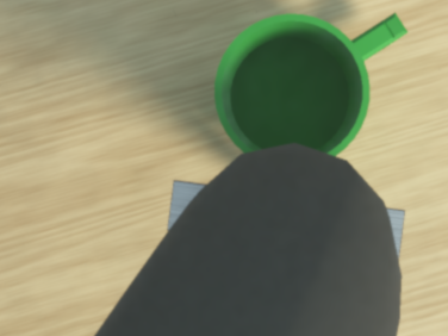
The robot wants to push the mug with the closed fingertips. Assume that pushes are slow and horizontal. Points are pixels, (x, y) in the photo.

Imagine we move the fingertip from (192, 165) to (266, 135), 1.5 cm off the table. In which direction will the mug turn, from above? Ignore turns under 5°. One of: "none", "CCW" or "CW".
CCW
